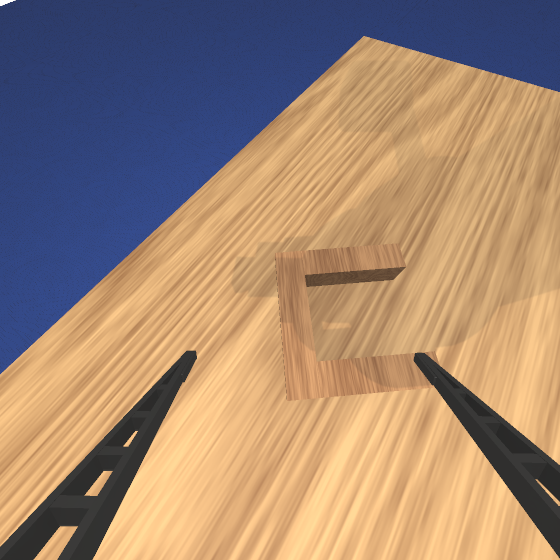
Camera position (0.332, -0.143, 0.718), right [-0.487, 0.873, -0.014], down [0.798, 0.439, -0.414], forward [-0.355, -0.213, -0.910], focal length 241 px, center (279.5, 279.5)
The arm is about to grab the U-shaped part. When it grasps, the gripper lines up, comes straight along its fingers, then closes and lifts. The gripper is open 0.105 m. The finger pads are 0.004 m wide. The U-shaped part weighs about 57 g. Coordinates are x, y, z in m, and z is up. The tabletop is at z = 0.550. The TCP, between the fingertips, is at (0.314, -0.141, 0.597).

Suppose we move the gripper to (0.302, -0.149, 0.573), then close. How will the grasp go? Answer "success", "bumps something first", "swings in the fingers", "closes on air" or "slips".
slips

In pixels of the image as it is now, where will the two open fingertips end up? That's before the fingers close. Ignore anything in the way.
(211, 335) and (386, 336)
